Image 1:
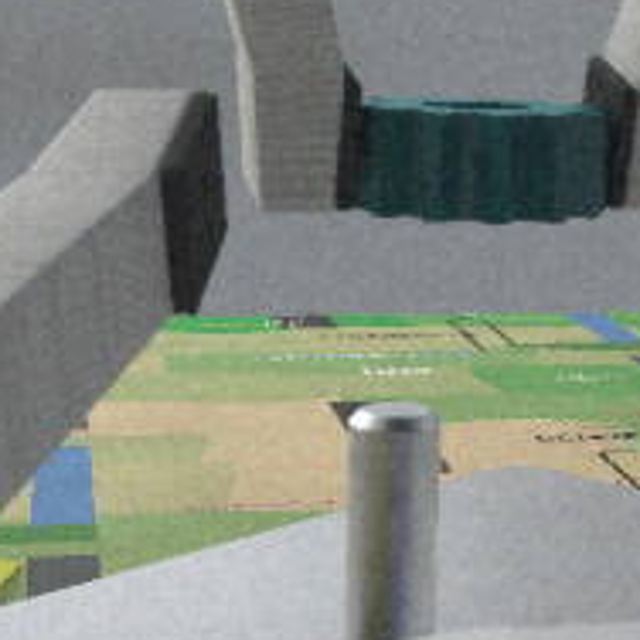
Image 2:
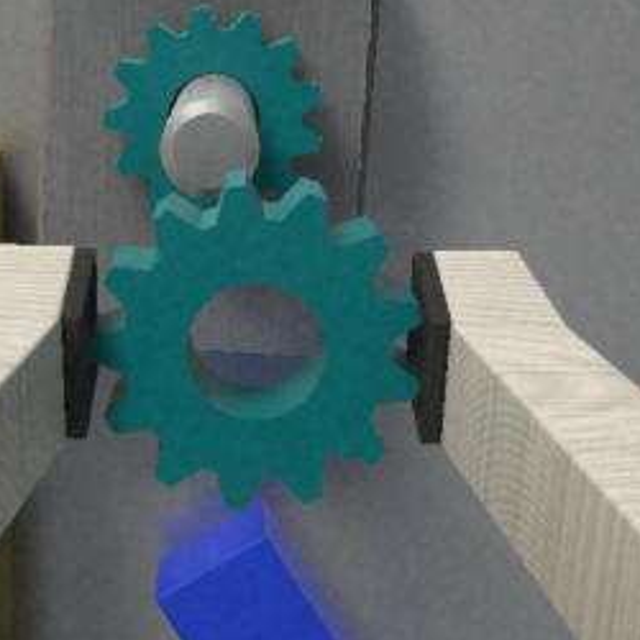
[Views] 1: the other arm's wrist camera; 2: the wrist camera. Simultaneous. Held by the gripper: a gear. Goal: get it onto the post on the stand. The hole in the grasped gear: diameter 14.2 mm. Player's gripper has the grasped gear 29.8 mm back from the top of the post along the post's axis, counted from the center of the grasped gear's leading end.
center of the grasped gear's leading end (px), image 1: (473, 207)
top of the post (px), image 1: (395, 409)
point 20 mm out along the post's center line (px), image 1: (399, 264)
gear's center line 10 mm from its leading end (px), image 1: (476, 129)
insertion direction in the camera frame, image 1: [-0.03, 0.99, 0.10]
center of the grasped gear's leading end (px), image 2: (254, 323)
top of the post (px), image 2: (209, 150)
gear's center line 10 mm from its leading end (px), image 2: (255, 344)
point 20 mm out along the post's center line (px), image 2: (207, 169)
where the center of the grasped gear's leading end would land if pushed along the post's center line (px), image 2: (250, 274)
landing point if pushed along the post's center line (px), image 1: (466, 435)

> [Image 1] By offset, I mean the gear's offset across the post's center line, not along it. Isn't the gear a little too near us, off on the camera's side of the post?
Yes

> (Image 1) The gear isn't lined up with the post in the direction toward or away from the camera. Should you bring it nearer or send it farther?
Farther
